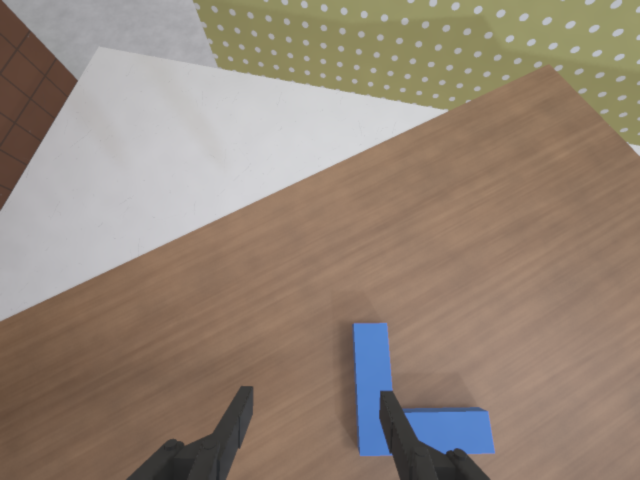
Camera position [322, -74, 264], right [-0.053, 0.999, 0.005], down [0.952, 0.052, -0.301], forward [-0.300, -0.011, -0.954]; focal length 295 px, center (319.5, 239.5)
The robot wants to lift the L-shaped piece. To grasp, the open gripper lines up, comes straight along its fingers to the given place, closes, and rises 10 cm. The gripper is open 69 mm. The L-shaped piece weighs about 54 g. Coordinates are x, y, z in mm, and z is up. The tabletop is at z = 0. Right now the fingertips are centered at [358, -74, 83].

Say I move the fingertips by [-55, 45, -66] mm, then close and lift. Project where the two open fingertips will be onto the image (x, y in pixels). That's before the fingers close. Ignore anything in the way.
[333, 310] and [418, 312]

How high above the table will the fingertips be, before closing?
17 mm

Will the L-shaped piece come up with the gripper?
No

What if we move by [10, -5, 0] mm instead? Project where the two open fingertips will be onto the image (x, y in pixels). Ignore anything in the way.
[241, 420] and [369, 425]

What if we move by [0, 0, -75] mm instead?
[273, 379] and [360, 382]

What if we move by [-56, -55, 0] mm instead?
[173, 291] and [287, 295]

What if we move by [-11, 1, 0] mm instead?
[257, 377] and [380, 381]

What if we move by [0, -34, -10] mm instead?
[198, 392] and [317, 396]

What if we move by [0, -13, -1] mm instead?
[230, 397] and [355, 401]

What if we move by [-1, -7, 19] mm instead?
[230, 404] and [371, 409]
